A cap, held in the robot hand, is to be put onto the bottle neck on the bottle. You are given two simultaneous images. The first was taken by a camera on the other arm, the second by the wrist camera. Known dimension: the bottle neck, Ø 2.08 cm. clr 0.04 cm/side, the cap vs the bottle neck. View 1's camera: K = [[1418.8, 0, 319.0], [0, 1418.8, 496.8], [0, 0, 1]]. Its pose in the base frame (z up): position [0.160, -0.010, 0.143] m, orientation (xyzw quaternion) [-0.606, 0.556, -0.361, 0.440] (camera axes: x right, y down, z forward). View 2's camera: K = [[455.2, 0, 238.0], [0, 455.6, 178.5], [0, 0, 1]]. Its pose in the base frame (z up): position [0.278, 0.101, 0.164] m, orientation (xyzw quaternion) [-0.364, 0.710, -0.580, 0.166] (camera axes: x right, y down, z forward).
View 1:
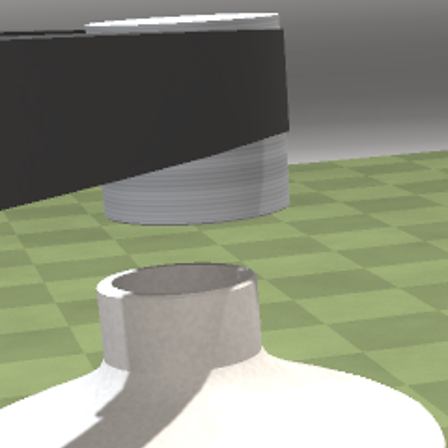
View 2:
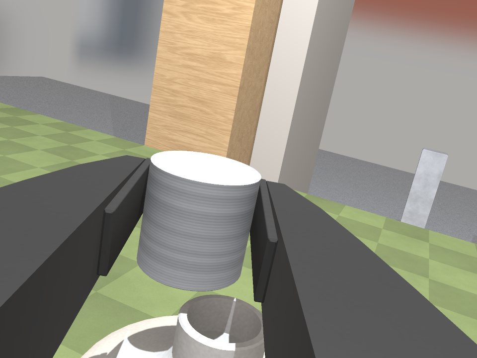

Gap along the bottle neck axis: 0.63 cm
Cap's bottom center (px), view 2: (189, 263)
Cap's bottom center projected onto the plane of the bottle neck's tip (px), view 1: (201, 255)
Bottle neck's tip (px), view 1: (176, 278)
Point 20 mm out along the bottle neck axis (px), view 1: (162, 119)

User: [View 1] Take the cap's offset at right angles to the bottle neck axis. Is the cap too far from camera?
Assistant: Yes

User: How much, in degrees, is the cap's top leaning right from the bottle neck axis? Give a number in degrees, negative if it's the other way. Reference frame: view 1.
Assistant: 0
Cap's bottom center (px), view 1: (197, 209)
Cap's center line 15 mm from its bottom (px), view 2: (199, 206)
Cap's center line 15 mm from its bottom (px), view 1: (188, 96)
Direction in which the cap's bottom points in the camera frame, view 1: [0.05, 0.93, 0.35]
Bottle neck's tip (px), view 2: (224, 318)
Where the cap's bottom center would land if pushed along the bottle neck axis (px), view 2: (185, 286)
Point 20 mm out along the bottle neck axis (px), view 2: (241, 238)

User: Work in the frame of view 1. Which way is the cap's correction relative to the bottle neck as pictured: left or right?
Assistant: Left

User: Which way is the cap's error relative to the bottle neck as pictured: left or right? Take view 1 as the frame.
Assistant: Right

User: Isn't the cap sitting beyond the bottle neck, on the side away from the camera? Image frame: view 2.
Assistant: Yes

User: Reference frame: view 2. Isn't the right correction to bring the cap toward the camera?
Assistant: Yes
